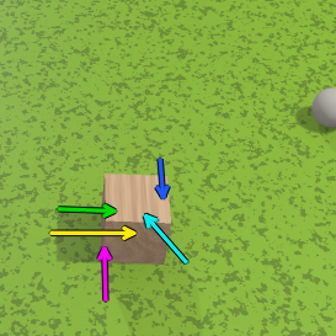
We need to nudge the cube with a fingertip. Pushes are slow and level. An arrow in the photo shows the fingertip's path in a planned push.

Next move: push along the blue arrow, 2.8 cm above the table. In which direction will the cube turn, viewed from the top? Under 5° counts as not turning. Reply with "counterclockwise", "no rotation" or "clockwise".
clockwise
